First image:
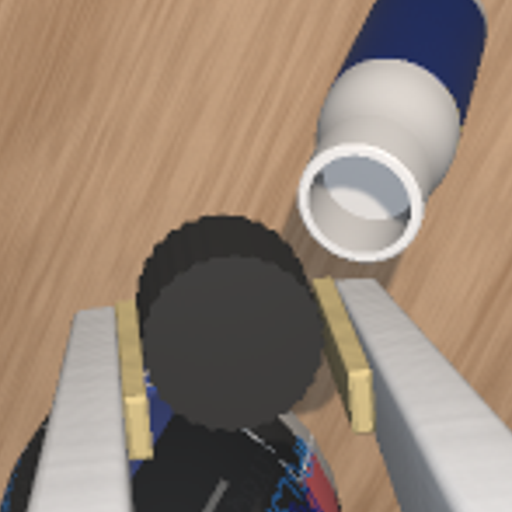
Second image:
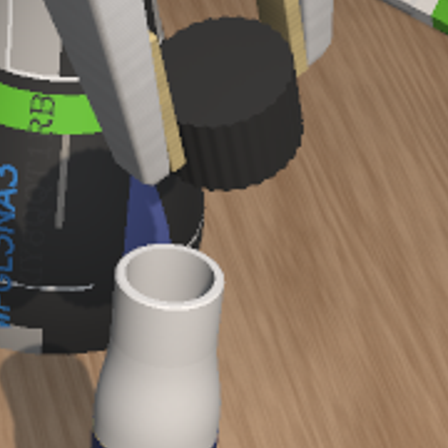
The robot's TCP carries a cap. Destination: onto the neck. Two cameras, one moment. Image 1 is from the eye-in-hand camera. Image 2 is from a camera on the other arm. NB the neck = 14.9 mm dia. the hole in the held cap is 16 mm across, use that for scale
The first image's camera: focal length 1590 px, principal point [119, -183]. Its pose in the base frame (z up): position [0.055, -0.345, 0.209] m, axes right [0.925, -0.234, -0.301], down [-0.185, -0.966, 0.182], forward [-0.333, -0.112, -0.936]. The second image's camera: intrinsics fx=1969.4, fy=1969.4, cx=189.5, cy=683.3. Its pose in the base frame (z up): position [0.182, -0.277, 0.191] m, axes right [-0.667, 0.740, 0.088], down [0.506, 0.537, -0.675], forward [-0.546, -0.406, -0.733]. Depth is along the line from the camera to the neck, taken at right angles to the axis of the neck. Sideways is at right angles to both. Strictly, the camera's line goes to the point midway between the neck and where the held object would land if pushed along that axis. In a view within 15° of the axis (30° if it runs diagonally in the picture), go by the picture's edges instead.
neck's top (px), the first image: [359, 204]
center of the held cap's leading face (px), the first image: [221, 296]
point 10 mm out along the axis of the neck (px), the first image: [344, 241]
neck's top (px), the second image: [170, 274]
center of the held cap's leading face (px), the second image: [231, 136]
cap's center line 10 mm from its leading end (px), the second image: [221, 81]
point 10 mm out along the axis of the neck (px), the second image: [176, 211]
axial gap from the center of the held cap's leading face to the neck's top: 14 mm
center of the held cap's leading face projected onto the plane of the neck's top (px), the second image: [221, 223]
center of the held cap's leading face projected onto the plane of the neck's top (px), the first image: [249, 243]
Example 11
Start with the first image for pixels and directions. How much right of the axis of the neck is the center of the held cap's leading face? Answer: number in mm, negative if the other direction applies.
-10
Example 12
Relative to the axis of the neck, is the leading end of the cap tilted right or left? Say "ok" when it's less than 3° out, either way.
left
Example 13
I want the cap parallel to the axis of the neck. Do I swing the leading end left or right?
right
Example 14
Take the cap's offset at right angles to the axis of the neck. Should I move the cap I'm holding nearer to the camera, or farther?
I should move it nearer.
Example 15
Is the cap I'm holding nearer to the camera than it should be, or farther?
It's farther than it should be.
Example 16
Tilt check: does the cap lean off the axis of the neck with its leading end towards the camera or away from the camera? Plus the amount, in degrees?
away, 11°
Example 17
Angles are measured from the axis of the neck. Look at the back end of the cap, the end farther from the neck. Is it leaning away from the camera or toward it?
Toward it
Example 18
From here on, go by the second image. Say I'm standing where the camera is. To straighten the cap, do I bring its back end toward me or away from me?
Away
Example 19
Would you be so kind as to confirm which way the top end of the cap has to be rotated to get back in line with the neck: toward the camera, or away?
Away
